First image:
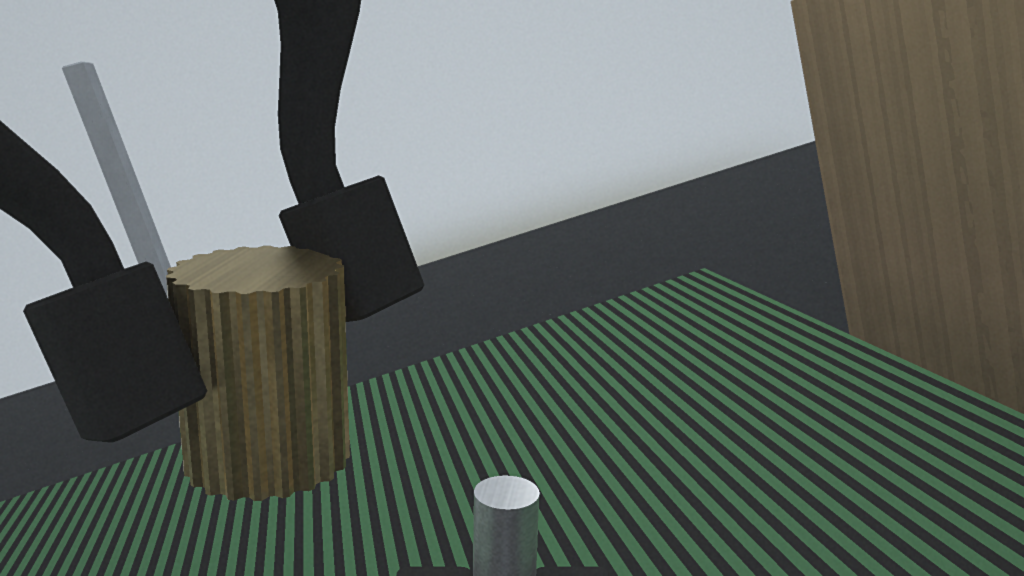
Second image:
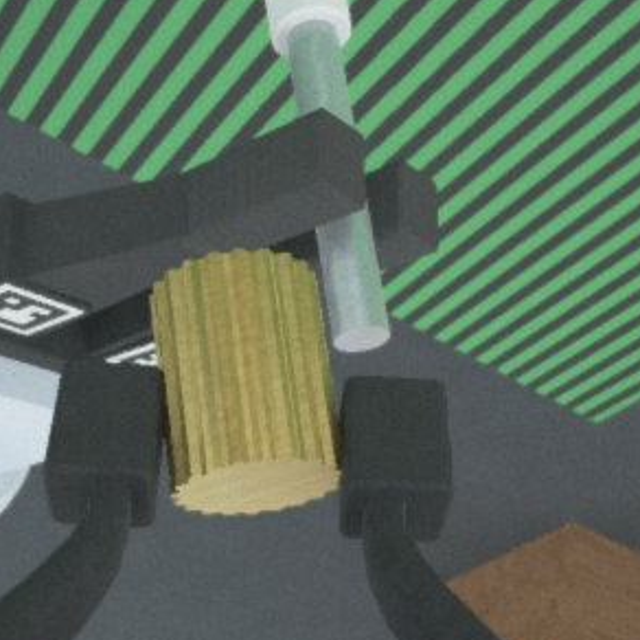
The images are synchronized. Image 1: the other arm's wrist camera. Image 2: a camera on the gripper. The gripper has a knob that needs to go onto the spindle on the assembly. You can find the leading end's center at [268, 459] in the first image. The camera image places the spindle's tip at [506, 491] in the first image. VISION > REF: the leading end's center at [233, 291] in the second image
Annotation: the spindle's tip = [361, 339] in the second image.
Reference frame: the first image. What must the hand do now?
Move the knob 27.8 mm to the right and 6.0 mm toward the viewer. Then guide it straight on.
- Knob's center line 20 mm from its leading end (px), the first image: [258, 299]
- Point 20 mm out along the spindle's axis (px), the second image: [385, 480]
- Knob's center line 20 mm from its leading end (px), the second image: [254, 456]
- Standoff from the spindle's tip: 2.4 mm
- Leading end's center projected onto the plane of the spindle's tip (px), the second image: [230, 272]
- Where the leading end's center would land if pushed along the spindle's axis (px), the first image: [269, 477]
